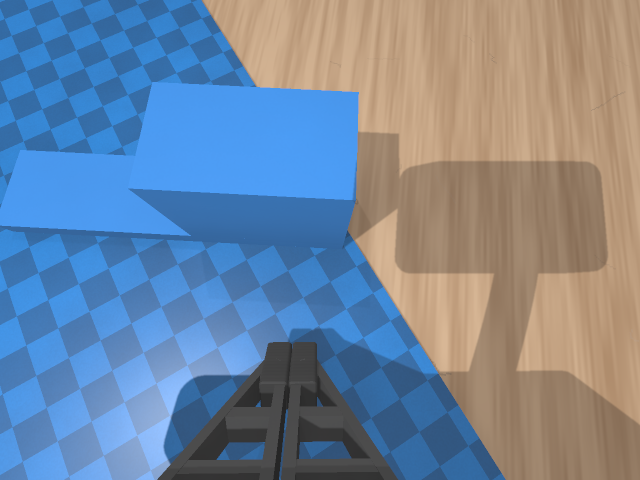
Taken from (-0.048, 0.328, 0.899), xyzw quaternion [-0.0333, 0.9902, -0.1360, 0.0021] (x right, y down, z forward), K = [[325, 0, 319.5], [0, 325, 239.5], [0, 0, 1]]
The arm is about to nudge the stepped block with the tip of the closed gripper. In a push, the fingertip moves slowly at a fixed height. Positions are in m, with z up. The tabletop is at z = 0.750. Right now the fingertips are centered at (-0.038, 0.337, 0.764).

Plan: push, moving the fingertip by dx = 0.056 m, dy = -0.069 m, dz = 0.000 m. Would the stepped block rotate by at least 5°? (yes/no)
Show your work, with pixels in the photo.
The push goes from (292, 354) to (182, 184).
In the photo, it goes mostly up.
The center of mass is at (233, 183). Projected to the push's height, it's at (239, 194).
The push's line passes left of the center of mass.
Pushing up, left of the center of mass, turns it clockwise.
Answer: yes

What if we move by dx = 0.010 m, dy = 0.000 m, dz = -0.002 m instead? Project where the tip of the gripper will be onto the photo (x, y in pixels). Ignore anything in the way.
(268, 352)
